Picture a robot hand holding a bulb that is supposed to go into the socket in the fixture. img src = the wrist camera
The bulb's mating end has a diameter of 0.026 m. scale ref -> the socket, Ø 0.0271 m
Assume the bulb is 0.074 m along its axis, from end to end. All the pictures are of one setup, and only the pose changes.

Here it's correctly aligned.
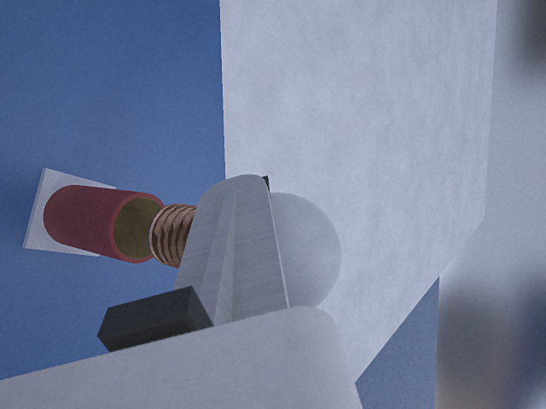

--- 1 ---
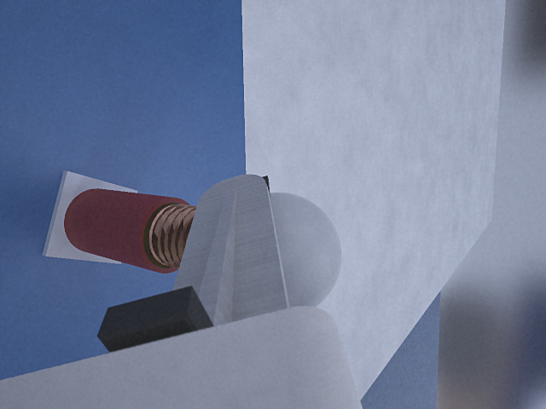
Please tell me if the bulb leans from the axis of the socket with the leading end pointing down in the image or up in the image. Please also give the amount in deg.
0°

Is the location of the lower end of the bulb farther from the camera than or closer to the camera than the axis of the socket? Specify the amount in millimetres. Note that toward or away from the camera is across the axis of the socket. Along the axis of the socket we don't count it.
0.3 mm farther

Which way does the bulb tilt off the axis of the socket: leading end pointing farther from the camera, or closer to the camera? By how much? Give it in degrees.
0°

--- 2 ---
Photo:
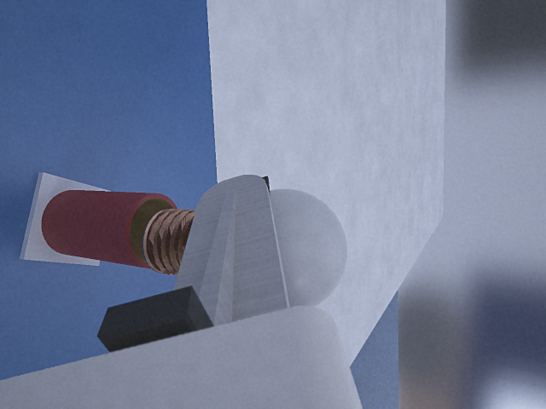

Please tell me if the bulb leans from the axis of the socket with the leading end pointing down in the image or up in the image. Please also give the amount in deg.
2° down

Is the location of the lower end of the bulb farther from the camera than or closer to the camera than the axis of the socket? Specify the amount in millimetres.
3.4 mm closer

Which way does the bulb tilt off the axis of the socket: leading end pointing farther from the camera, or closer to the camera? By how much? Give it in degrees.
2° closer

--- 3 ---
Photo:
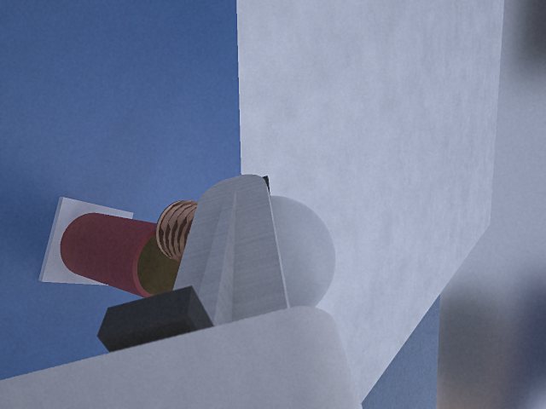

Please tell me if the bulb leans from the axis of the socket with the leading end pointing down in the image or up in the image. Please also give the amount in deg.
5° up

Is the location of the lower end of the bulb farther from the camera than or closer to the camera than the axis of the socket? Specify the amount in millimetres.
1.6 mm farther

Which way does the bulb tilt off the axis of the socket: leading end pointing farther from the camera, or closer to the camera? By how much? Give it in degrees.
7° farther

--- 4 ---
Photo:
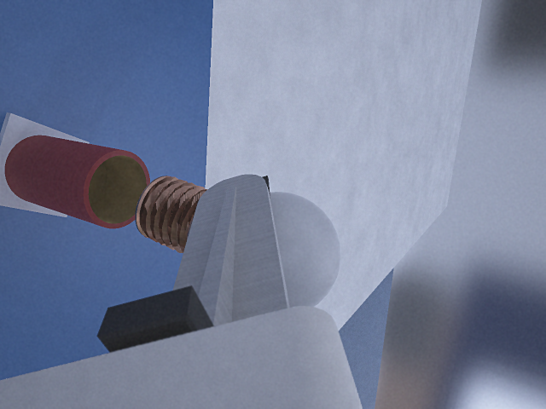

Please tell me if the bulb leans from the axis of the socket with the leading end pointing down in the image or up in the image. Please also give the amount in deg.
5° up

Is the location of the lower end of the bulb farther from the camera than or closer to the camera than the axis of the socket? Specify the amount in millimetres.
6.8 mm farther

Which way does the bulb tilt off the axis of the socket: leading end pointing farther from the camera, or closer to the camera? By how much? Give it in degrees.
7° closer

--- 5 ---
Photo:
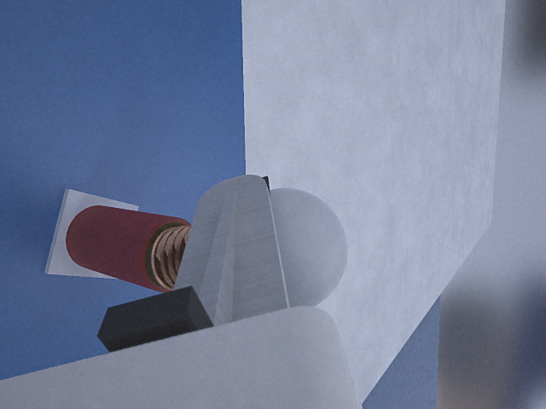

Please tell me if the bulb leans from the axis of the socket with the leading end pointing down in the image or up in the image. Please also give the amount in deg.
13° down

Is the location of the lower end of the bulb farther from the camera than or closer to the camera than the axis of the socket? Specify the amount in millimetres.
1.3 mm closer

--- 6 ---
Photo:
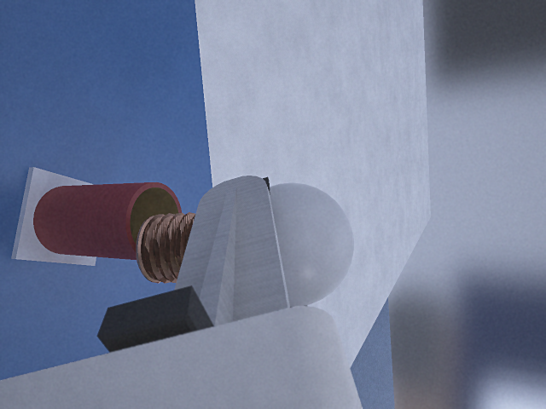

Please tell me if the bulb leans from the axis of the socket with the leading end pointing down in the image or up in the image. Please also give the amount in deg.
4° down

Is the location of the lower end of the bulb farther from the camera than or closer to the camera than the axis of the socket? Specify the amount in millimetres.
5.4 mm closer

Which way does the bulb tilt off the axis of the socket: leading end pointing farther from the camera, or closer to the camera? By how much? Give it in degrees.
11° closer

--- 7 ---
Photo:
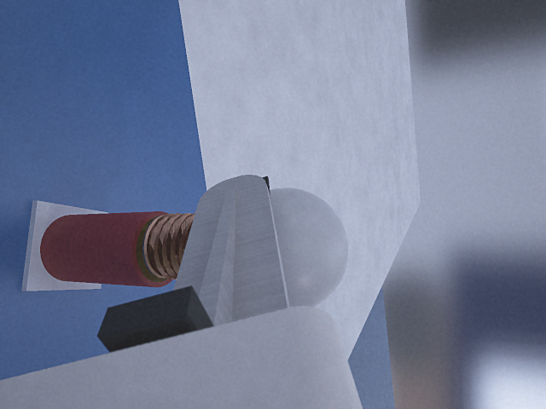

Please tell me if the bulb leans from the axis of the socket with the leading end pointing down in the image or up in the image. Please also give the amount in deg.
1° up

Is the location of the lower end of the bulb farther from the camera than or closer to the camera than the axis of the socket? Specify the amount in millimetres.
5.1 mm closer

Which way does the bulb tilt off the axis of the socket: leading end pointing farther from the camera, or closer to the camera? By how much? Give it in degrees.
0°
